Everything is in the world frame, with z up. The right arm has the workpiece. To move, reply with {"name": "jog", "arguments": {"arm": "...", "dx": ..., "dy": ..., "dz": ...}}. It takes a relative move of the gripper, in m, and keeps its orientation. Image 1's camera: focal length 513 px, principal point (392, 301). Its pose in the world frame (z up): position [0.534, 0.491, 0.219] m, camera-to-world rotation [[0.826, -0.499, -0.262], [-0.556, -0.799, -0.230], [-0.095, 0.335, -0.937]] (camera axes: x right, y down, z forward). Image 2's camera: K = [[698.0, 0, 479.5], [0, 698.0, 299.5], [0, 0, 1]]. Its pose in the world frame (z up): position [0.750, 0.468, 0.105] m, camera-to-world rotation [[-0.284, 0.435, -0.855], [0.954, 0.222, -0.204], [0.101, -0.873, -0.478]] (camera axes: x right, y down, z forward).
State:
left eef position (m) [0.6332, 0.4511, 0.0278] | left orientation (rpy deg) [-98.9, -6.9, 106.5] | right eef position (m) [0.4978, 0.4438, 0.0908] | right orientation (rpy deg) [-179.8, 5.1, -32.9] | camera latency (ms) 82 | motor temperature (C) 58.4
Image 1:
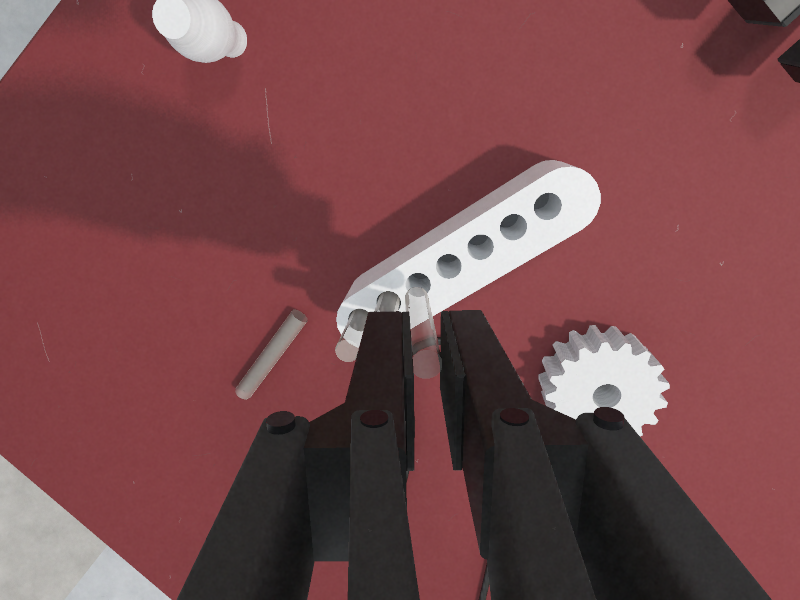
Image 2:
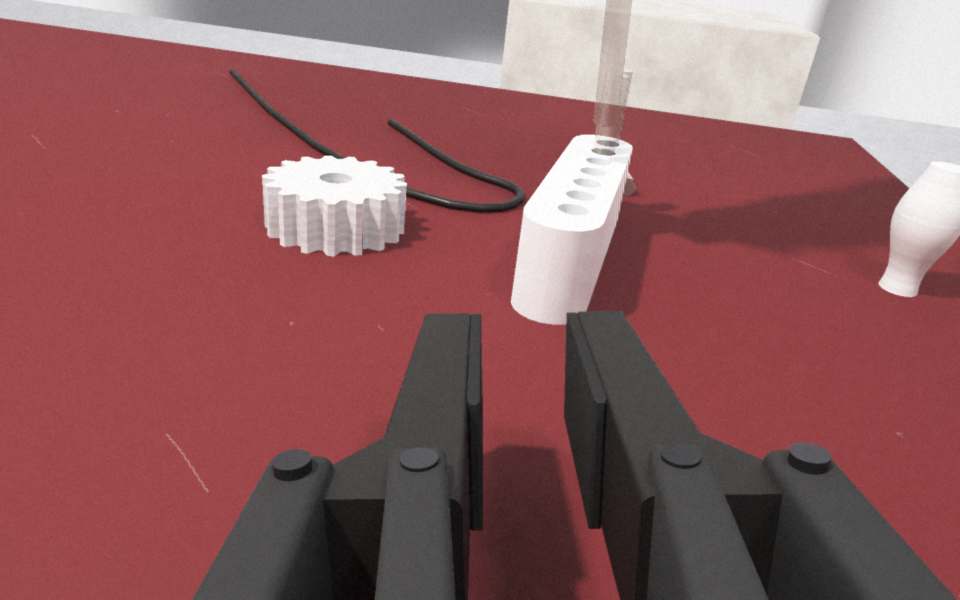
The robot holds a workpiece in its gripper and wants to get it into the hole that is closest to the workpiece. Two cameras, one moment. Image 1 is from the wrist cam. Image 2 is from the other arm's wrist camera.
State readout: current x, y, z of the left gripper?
[0.6332, 0.4511, 0.0278]
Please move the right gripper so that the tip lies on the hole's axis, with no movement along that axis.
{"name": "jog", "arguments": {"arm": "right", "dx": 0.0000, "dy": 0.0001, "dz": 0.0000}}
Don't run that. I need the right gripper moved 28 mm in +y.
{"name": "jog", "arguments": {"arm": "right", "dx": 0.0000, "dy": 0.0280, "dz": 0.0000}}
